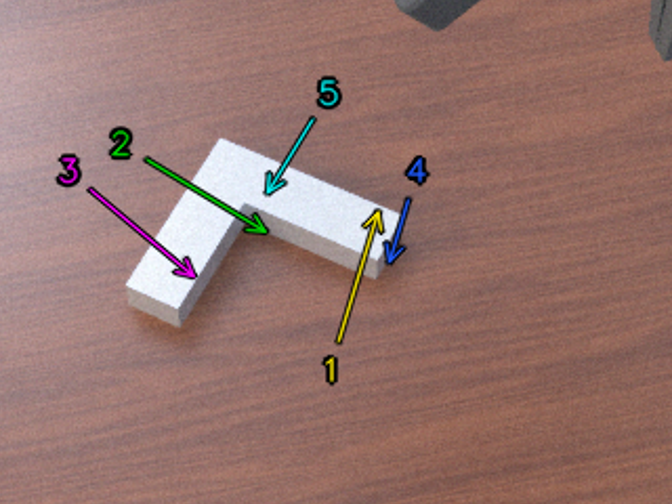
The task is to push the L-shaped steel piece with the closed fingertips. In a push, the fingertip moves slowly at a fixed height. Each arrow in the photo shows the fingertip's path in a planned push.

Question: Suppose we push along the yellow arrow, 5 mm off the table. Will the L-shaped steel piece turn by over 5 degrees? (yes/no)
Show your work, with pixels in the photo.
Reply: The push goes from (338, 341) to (377, 212).
In the photo, it goes mostly up.
The center of mass is at (253, 226).
The push's line passes right of the center of mass.
Pushing up, right of the center of mass, turns it counterclockwise.
Answer: yes
